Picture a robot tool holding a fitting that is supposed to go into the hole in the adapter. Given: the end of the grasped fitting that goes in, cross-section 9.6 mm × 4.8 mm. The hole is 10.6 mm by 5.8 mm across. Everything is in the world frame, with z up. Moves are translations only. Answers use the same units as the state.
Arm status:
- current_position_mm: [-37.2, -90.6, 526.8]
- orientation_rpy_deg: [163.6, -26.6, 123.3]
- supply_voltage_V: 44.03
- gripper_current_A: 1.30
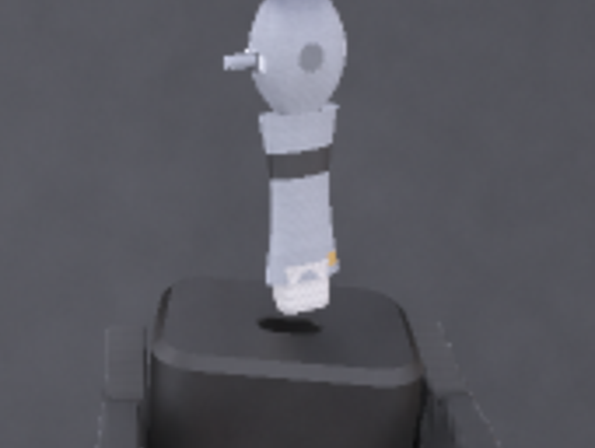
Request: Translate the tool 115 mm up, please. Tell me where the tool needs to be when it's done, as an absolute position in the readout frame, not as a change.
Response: [-37.2, -90.6, 641.8]
